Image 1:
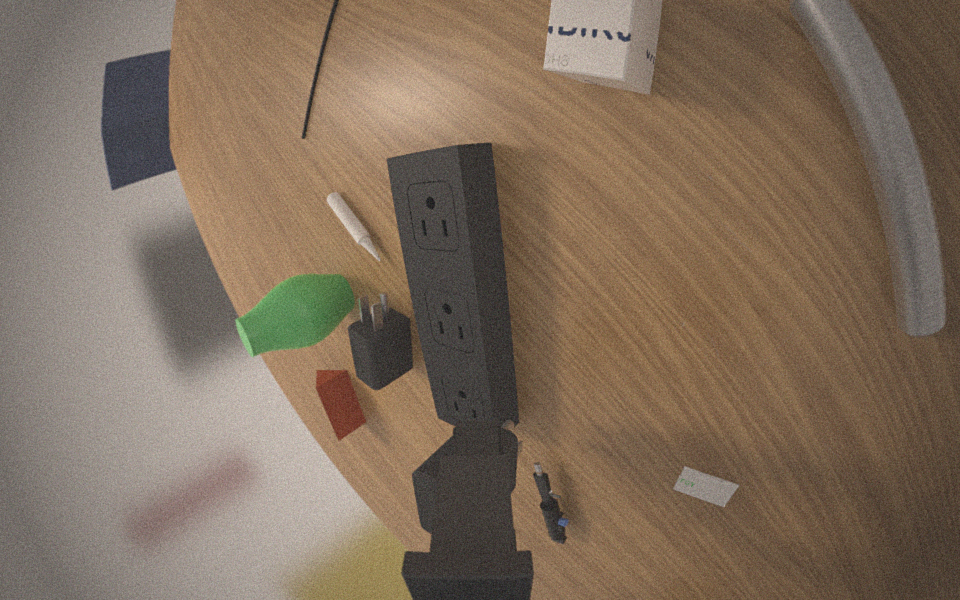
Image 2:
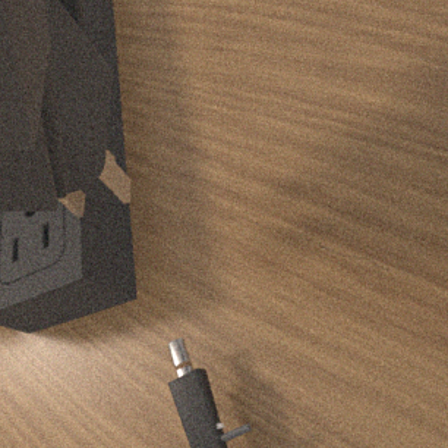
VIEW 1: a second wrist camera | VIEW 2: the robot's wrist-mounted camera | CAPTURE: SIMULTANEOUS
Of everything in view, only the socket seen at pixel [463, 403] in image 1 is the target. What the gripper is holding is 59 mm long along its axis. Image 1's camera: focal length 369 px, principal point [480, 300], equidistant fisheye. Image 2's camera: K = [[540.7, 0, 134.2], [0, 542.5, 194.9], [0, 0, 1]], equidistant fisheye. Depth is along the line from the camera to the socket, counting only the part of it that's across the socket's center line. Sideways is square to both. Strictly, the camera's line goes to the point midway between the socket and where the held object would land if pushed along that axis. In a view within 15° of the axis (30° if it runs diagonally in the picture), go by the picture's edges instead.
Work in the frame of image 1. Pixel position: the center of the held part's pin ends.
[509, 433]

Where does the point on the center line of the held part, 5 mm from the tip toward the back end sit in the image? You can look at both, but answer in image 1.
[505, 439]

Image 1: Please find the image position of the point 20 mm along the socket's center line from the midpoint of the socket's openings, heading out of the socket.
[438, 424]

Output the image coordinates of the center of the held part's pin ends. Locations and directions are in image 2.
[106, 182]

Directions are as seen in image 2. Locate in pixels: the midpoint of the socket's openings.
[30, 226]

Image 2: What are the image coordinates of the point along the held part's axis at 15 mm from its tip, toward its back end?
[71, 145]

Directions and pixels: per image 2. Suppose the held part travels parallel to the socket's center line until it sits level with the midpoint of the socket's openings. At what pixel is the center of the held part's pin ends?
[119, 190]

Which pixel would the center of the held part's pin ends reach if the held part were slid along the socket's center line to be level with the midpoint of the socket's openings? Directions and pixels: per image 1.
[515, 427]

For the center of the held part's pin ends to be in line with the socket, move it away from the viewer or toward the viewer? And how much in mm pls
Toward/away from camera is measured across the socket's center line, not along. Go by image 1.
away, 18.5 mm

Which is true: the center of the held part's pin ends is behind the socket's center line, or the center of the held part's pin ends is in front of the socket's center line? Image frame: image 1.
in front

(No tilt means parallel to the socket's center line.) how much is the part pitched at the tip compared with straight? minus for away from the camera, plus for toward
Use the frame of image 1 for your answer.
-12°

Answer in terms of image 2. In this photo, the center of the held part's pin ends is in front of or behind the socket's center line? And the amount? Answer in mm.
in front, 26.7 mm

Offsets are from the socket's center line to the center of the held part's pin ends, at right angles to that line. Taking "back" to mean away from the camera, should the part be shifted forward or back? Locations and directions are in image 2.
back
